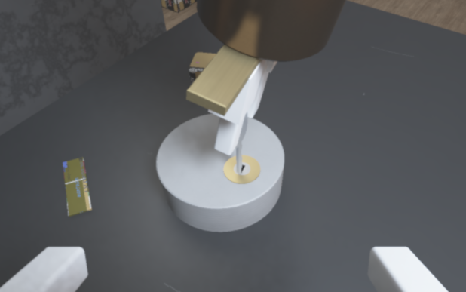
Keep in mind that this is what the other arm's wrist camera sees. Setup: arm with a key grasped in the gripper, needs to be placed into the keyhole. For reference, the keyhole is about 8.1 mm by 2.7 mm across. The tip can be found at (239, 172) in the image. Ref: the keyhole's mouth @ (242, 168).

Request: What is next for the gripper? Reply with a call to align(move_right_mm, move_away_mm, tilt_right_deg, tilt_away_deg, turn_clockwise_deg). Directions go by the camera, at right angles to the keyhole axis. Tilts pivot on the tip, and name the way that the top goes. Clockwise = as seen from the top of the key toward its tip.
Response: align(2.0, 4.7, -1, -3, 0)
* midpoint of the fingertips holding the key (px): (237, 126)
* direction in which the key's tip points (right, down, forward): [-0.01, 0.65, 0.76]
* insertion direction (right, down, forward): [0.00, 0.61, 0.79]
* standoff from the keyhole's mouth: 1.5 mm
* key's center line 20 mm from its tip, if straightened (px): (238, 155)
